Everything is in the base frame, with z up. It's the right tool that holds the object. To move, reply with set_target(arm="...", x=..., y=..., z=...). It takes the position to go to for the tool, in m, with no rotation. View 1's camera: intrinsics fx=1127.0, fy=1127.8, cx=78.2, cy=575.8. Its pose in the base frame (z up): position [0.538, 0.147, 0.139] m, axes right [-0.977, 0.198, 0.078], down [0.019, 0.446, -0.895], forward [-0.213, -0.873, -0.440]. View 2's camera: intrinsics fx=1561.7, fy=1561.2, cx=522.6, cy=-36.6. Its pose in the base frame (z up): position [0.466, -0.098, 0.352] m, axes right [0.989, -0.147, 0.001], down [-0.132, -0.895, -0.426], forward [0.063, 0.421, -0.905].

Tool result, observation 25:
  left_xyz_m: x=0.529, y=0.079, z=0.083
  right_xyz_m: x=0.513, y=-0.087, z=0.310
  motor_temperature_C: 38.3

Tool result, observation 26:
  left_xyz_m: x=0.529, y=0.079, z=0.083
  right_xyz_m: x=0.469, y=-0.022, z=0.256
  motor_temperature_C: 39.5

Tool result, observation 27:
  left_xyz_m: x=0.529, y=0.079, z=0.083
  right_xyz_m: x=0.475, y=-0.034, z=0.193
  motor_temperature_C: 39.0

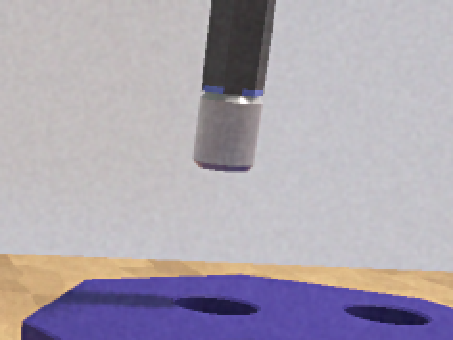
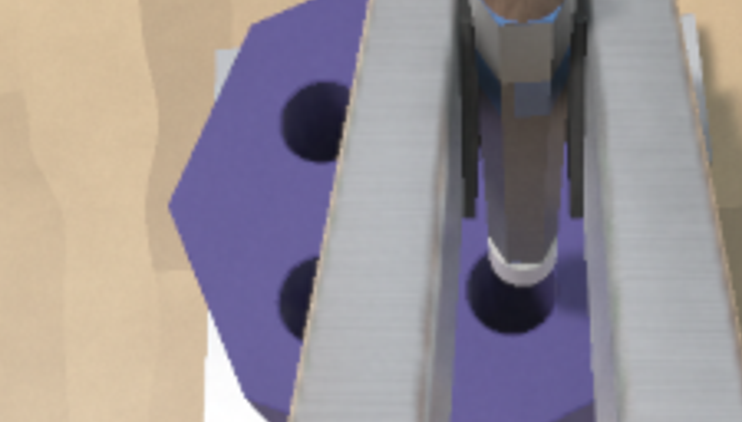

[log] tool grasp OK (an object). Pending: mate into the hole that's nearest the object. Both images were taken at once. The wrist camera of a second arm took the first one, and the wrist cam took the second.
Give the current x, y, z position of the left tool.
x=0.529, y=0.079, z=0.083
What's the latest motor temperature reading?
39.0 C
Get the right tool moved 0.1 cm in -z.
set_target(arm="right", x=0.475, y=-0.034, z=0.192)
